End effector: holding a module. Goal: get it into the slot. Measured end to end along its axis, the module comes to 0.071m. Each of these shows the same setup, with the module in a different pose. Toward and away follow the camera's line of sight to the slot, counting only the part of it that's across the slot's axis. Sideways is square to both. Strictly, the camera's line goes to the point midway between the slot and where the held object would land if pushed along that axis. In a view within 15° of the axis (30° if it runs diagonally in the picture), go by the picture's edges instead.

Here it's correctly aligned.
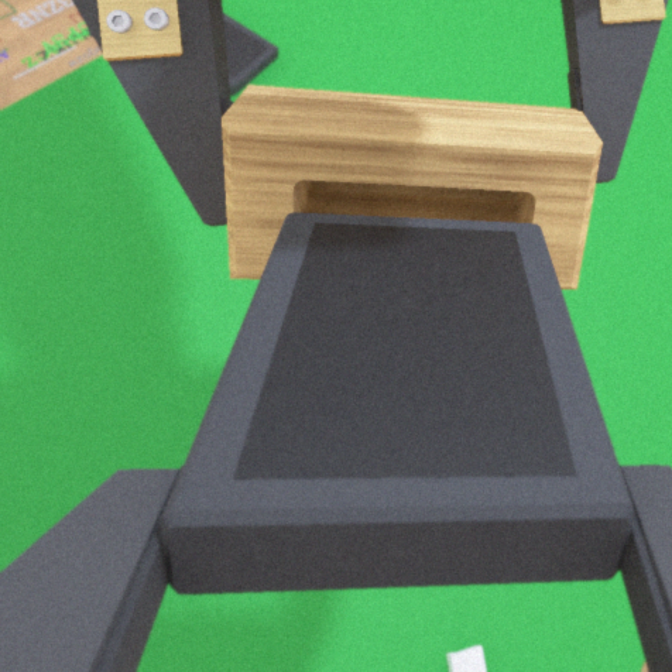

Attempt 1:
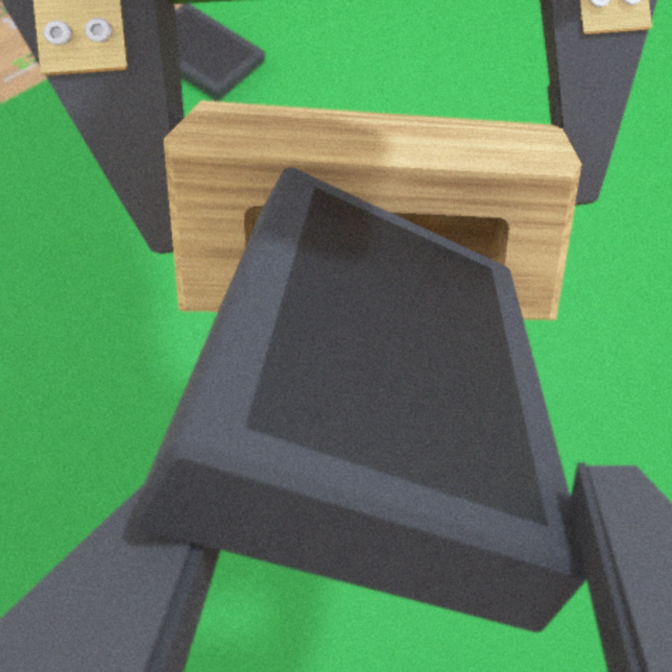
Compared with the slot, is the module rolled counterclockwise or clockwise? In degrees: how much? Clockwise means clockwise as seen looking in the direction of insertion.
clockwise, 26°
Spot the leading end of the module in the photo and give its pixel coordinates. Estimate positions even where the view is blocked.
[392, 242]
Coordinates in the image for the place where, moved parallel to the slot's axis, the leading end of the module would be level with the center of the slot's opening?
[392, 240]

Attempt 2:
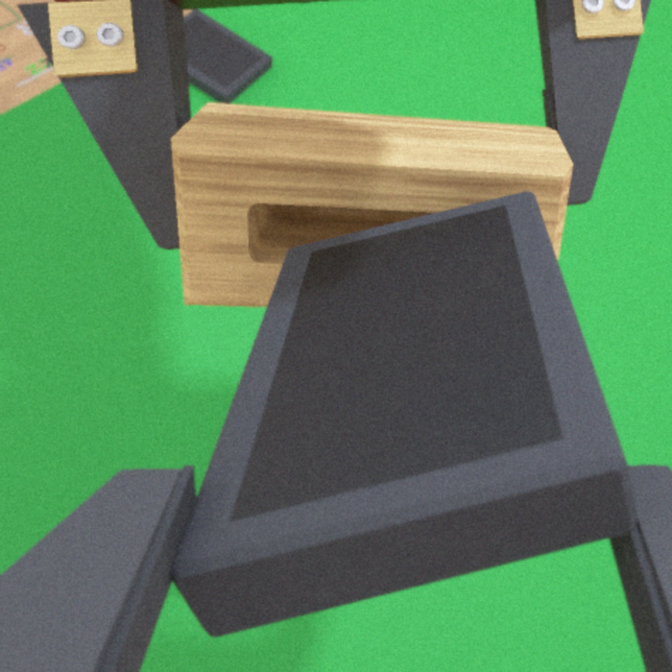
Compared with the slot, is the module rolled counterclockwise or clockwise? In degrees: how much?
counterclockwise, 18°
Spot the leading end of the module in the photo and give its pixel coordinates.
[417, 242]
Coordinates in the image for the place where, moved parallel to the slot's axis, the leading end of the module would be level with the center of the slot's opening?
[418, 230]

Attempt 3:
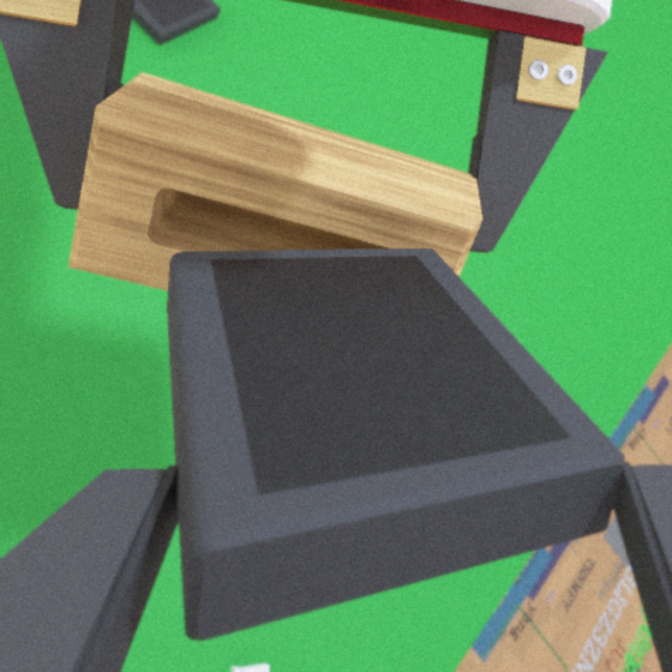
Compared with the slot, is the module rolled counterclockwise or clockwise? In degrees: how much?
counterclockwise, 8°
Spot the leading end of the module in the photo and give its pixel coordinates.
[312, 276]
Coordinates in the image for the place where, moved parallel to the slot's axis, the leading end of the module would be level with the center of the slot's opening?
[322, 241]

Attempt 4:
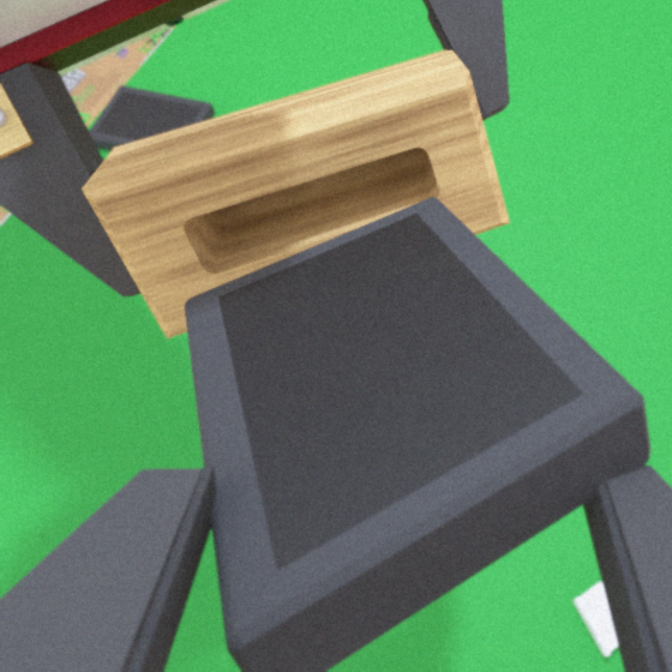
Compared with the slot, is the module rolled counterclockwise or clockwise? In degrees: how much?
clockwise, 2°
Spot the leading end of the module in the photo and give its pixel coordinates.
[326, 268]
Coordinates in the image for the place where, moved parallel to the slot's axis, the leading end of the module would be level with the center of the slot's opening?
[326, 232]

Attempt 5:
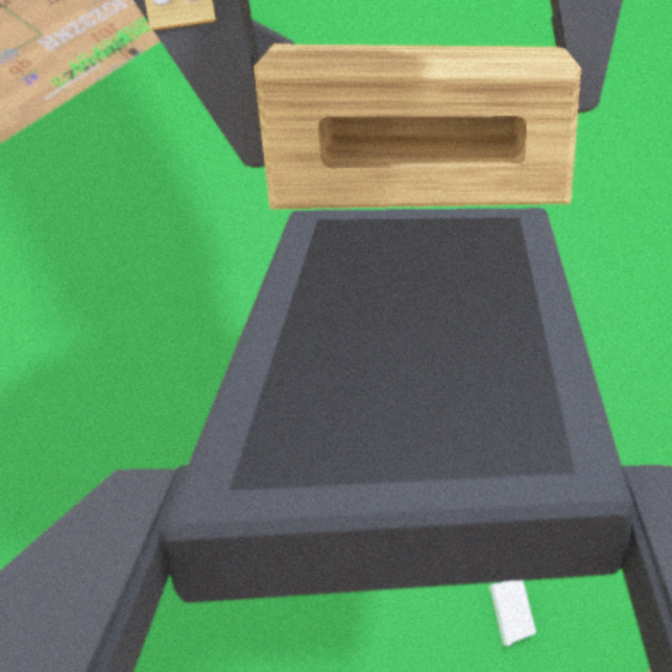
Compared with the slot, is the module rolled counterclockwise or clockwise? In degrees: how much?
0°
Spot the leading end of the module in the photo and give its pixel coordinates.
[421, 233]
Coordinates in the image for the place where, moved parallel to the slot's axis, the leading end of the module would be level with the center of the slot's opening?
[422, 156]

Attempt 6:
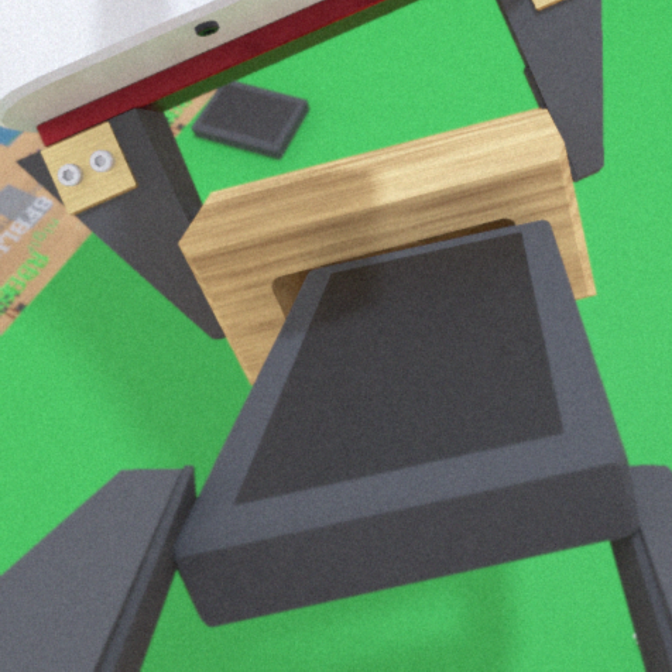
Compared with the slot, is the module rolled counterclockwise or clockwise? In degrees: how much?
clockwise, 2°
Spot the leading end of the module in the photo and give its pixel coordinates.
[434, 269]
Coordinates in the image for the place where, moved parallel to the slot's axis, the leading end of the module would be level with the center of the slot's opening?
[434, 263]
